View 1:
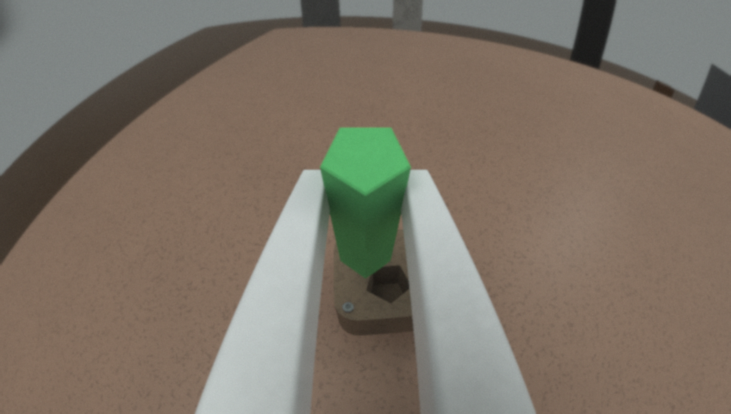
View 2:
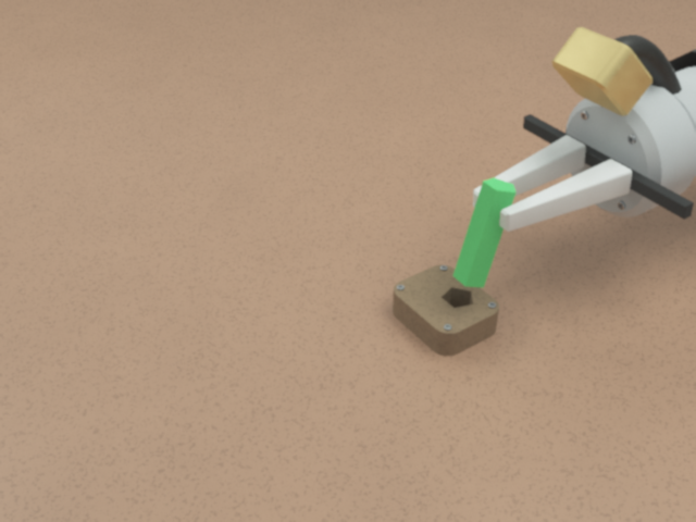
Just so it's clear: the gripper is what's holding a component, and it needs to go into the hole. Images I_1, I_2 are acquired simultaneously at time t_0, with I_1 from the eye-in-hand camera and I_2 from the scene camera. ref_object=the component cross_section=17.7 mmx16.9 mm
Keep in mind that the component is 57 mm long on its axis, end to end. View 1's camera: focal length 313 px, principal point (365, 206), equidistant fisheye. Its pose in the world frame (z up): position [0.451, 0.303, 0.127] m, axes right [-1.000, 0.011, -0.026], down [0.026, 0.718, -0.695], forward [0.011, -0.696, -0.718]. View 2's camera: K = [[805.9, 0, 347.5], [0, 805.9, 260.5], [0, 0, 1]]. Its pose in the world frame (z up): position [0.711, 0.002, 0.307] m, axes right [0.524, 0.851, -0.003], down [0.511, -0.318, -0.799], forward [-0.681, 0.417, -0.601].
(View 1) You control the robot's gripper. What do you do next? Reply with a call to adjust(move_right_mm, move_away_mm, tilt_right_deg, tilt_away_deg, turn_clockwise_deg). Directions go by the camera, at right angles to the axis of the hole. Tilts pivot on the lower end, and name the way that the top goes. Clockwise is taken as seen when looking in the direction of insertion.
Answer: adjust(8.8, -0.8, -2, 16, -4)
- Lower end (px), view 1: (365, 253)
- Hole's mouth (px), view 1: (388, 282)
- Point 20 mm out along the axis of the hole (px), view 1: (390, 253)
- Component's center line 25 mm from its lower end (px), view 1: (365, 223)
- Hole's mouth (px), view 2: (458, 297)
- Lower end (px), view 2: (469, 280)
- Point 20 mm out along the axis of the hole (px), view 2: (461, 269)
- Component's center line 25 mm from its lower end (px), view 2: (482, 239)
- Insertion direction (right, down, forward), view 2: [0.00, 0.80, 0.60]
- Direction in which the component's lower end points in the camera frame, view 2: [-0.21, 0.87, 0.45]
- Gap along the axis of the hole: 18.7 mm
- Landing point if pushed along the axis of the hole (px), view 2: (466, 306)
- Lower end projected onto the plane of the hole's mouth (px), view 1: (366, 280)
